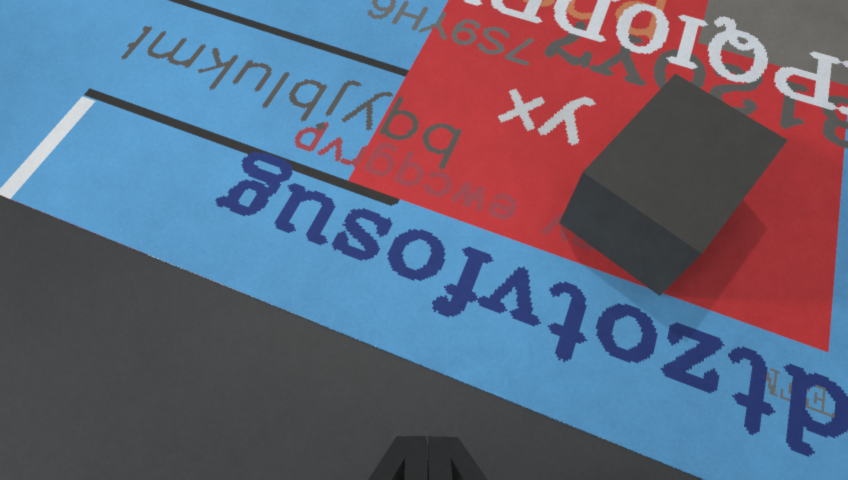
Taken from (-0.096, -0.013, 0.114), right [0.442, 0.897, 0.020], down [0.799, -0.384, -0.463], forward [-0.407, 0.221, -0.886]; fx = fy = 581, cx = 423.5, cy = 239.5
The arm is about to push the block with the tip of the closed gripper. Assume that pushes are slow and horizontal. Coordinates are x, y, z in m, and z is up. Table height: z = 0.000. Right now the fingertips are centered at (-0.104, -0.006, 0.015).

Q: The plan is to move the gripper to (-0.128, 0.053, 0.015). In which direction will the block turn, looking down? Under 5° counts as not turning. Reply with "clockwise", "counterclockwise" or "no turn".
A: no turn
